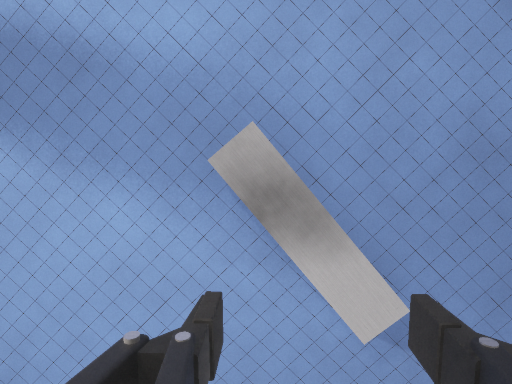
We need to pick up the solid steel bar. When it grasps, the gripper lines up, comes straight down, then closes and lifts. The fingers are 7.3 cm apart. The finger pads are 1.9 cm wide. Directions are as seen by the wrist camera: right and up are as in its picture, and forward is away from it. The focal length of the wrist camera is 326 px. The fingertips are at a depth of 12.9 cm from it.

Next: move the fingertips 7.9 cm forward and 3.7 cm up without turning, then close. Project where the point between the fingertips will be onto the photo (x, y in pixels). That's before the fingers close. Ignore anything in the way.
(292, 213)

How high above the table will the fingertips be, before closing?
0.9 cm

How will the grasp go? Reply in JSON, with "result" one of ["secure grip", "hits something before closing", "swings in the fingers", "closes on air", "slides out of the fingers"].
{"result": "swings in the fingers"}

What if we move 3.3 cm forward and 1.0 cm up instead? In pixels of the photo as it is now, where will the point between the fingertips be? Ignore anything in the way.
(302, 273)

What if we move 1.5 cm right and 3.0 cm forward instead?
(333, 294)

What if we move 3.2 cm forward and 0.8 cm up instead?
(303, 277)

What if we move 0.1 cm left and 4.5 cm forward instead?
(298, 286)

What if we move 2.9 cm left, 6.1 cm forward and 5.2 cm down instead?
(245, 366)

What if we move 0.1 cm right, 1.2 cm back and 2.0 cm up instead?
(324, 275)
